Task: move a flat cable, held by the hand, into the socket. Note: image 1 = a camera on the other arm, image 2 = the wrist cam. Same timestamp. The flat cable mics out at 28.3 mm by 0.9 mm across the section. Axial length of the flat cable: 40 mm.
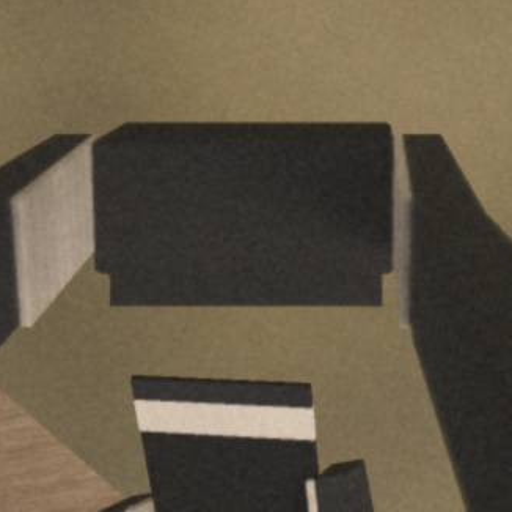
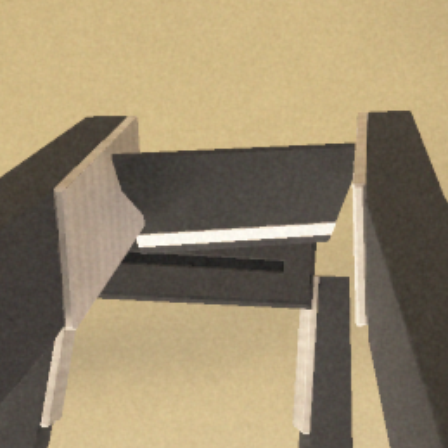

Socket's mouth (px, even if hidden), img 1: (252, 290)
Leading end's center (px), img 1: (219, 380)
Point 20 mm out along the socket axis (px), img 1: (253, 421)
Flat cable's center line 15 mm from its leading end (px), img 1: (230, 458)
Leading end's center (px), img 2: (236, 244)
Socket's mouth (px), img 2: (197, 261)
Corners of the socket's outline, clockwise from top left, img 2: (109, 250), (284, 261), (283, 271), (107, 261)
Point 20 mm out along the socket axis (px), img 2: (197, 260)
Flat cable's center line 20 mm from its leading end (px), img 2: (238, 204)
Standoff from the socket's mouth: 15.2 mm
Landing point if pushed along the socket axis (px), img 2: (232, 246)
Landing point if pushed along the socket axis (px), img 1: (218, 283)
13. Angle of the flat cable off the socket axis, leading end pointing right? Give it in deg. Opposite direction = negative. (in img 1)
-5
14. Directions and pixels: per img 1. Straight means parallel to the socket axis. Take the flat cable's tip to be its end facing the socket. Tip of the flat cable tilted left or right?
Left
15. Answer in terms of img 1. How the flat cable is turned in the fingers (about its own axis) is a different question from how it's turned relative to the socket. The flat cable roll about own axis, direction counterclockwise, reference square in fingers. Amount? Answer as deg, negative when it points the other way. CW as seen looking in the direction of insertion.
6
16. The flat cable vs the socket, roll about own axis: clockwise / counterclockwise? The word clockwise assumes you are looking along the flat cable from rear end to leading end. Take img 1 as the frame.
Counterclockwise
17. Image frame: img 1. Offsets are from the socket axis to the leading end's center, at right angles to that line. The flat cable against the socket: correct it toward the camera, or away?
toward the camera
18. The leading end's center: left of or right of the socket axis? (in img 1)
Left
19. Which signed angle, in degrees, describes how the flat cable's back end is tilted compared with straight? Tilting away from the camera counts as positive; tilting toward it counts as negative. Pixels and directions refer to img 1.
+13°
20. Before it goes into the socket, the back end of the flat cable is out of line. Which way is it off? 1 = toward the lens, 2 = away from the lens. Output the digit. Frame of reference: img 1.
2
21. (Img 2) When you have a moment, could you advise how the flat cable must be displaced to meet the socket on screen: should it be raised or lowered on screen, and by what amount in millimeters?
Lowered, 2.3 mm
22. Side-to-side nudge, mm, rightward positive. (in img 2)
-5.7 mm
